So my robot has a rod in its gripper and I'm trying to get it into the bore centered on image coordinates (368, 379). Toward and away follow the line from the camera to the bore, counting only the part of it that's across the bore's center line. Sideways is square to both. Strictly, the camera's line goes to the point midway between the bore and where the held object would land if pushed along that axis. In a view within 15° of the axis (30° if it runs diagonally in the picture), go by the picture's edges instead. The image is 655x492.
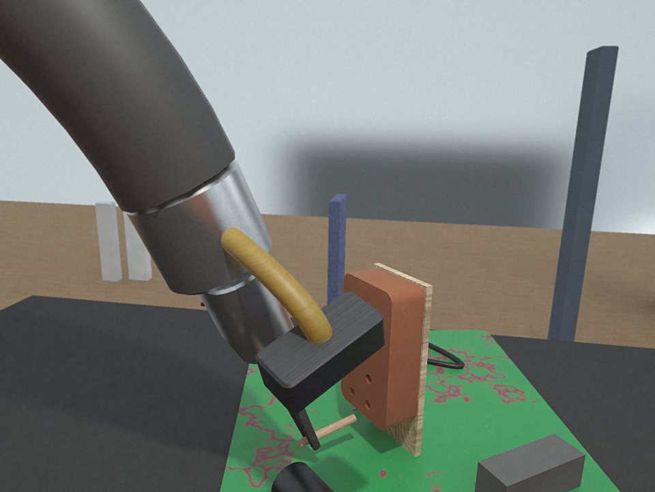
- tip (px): (354, 417)
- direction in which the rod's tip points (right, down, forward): [0.85, -0.23, 0.48]
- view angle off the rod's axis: 65°
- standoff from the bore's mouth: 4 mm
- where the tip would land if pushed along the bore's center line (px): (358, 416)

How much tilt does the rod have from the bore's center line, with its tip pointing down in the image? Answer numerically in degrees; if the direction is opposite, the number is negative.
-6

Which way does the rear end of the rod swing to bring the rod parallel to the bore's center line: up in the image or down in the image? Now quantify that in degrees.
up, 6°

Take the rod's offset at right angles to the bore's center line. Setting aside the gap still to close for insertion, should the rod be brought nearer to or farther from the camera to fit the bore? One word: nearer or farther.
nearer

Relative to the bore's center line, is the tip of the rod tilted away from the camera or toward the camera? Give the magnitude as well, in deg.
toward, 3°

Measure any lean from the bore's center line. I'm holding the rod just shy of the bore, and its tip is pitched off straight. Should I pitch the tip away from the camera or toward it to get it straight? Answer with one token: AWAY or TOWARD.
AWAY

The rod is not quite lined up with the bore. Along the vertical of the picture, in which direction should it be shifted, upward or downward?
Upward
